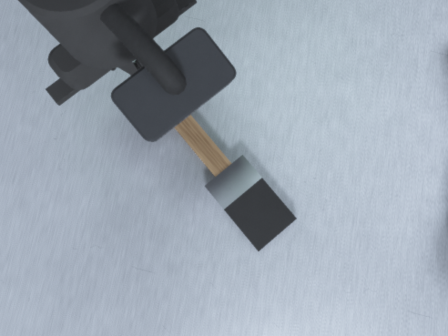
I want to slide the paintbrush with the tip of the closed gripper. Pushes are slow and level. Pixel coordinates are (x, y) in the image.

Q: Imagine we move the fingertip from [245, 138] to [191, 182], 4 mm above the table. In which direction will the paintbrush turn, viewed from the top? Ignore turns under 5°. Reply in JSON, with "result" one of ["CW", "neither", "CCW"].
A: {"result": "CCW"}
